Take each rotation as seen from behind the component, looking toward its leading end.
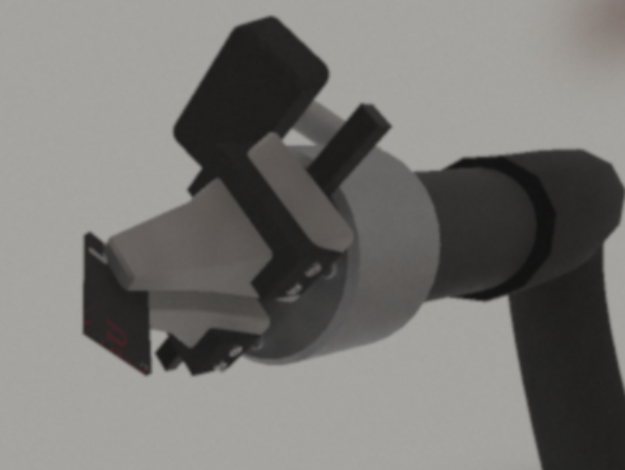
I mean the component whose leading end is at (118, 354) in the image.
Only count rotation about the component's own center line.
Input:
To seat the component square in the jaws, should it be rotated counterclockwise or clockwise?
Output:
clockwise
